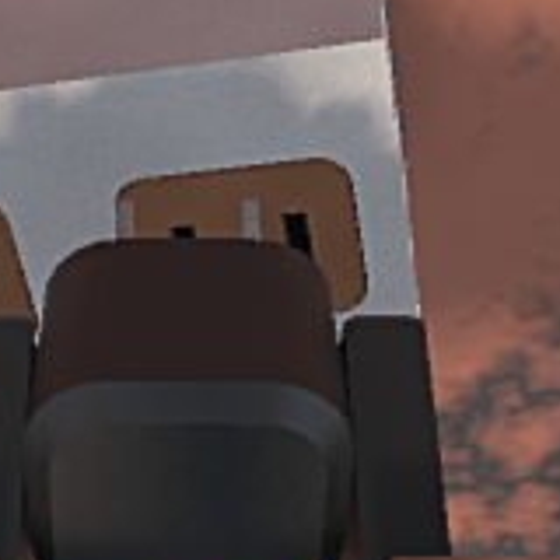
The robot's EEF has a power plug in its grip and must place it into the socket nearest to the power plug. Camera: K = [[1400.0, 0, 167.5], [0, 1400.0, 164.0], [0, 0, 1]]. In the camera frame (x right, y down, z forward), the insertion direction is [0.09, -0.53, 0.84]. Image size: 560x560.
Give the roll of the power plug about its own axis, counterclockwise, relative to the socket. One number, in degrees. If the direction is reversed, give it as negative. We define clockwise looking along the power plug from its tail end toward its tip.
-11.1

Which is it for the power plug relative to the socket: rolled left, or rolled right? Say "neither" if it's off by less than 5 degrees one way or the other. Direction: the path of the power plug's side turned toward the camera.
right

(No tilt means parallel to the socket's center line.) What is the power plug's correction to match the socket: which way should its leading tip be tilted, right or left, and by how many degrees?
Right, 4.2 degrees

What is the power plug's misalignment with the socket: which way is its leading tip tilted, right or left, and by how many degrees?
Left, 4.2 degrees

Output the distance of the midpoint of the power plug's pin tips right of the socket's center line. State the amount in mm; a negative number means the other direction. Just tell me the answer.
-6.1

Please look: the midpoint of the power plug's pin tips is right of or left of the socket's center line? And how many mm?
6.1 mm left

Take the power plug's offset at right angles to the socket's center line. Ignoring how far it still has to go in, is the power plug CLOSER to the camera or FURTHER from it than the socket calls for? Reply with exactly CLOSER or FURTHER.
CLOSER

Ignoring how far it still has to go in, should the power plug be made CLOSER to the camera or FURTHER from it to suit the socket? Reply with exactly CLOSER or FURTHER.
FURTHER

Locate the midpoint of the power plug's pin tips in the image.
[187, 225]

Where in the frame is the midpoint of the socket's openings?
[242, 247]

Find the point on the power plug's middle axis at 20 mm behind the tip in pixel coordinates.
[187, 350]

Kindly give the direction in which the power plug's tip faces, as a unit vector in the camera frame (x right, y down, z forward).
[0.01, -0.53, 0.85]

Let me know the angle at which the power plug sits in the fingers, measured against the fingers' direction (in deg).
23.8

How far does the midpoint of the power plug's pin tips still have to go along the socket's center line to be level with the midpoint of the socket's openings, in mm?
10.5 mm

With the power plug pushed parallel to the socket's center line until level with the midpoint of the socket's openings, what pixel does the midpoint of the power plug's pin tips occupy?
[194, 170]
